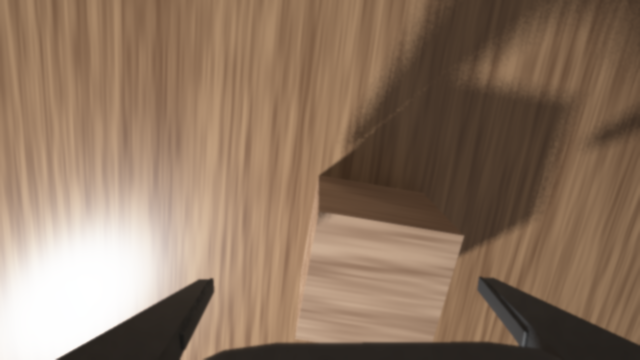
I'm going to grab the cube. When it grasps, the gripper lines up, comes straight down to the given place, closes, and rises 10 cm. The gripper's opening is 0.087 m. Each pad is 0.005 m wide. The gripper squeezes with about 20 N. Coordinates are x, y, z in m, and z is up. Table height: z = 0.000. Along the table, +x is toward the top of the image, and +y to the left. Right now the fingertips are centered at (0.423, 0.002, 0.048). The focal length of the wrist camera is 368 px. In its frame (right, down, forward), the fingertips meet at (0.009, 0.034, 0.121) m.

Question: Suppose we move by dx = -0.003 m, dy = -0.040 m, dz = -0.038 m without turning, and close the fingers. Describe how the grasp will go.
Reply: A finger hits the cube on the way in.
